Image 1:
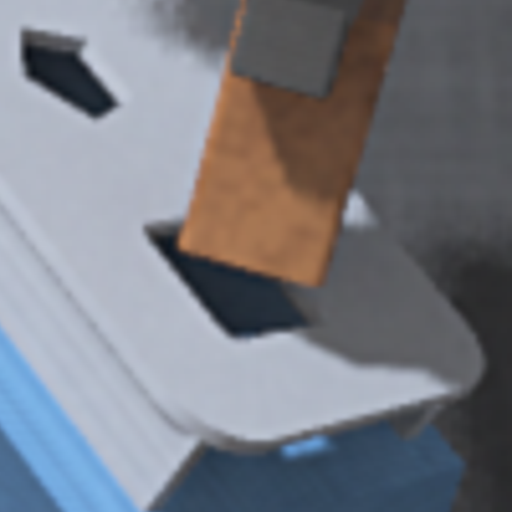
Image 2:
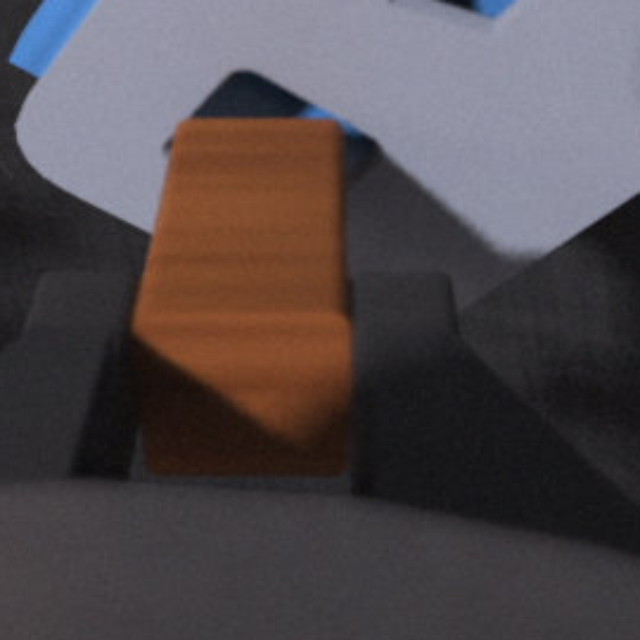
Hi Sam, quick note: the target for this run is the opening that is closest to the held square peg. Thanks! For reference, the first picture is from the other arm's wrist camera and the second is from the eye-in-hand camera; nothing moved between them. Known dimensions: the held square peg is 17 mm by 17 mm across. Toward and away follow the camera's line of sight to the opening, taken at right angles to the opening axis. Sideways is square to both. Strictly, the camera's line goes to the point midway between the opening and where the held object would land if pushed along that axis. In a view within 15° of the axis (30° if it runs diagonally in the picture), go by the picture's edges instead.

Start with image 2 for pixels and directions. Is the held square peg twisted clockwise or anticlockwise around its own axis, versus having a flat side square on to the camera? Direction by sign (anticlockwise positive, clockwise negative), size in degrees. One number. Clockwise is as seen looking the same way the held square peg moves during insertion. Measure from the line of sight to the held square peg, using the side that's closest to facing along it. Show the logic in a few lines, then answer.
Across its tip, its midline runs from (178, 191) to (343, 191)
Square to the camera, that would run from (178, 184) to (343, 197)
So it's rolled about 5° anticlockwise
Answer: 5
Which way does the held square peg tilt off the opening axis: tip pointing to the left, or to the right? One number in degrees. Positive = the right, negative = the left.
-5
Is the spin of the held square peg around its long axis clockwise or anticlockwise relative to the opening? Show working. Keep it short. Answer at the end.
Across its tip, its midline runs from (178, 191) to (343, 191)
Matched to the opening, that would run from (190, 150) to (329, 230)
So it's rolled about 34° anticlockwise
Answer: anticlockwise
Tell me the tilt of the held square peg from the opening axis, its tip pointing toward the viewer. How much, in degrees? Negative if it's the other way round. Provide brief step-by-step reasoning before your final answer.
If it were straight, the held square peg would be seen about 52° from end-on
It's seen about 32° from end-on
Its back end leans 52 - 32 = 20° toward the viewer, so its tip points away from the viewer
Answer: -20
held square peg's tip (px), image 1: (259, 241)
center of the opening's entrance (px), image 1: (236, 273)
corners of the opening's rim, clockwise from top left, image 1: (141, 227), (240, 211), (329, 319), (232, 340)
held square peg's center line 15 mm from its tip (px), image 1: (292, 121)
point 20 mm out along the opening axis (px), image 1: (327, 151)
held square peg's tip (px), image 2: (261, 191)
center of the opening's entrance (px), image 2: (271, 152)
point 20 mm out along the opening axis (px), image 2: (231, 309)
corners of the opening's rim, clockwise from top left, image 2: (241, 67), (387, 150), (297, 227), (160, 154)
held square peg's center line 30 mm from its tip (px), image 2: (244, 386)
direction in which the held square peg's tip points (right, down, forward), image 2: [0.00, -0.45, 0.89]
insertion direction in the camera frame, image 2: [0.16, -0.70, 0.69]
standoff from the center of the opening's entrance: 5.4 mm
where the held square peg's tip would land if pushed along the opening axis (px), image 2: (271, 151)
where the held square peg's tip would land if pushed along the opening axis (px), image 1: (235, 273)
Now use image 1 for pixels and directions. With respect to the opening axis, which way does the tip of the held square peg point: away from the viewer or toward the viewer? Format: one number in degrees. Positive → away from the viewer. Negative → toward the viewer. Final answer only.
-7
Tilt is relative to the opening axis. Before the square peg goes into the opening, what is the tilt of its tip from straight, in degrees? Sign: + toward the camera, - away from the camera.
+7°
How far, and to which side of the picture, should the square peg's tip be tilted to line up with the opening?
20° to the left
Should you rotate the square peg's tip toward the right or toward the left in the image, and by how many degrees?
Toward the left, 20°
